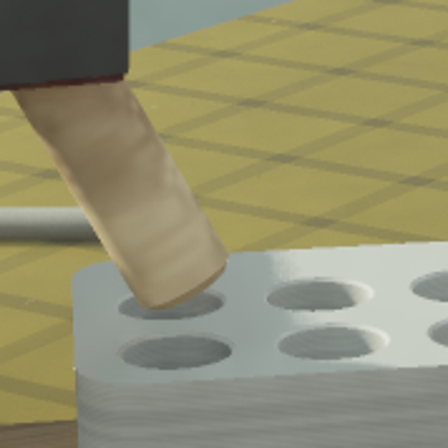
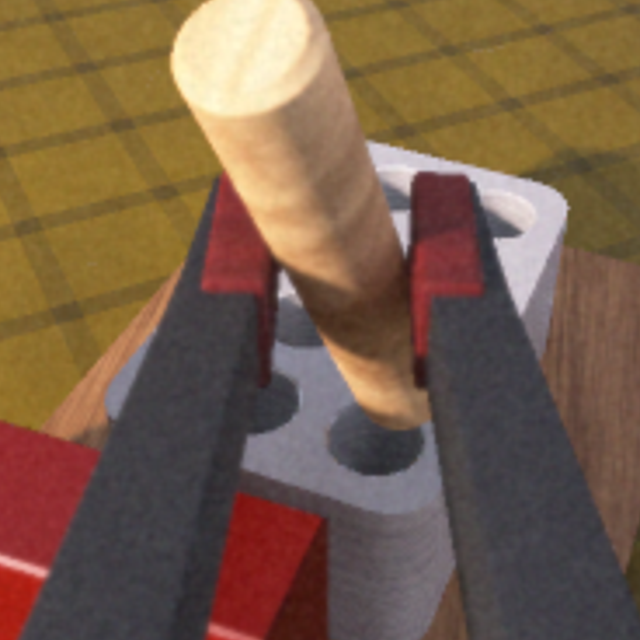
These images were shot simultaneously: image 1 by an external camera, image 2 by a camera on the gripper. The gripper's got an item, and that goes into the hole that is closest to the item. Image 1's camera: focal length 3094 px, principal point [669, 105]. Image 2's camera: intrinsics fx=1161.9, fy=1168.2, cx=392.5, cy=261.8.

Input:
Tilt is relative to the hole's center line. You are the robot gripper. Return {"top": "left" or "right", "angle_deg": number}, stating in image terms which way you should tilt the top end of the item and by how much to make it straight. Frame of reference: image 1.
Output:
{"top": "right", "angle_deg": 27.4}
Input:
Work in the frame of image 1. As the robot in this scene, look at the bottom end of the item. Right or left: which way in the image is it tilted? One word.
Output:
right
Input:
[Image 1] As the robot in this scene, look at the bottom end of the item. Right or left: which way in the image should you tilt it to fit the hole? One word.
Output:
left
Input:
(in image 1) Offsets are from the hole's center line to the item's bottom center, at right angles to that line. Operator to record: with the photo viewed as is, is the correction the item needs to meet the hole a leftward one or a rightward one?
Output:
Leftward
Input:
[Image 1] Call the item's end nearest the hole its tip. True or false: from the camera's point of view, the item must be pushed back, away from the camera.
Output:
True
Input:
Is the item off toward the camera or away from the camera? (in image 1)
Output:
toward the camera
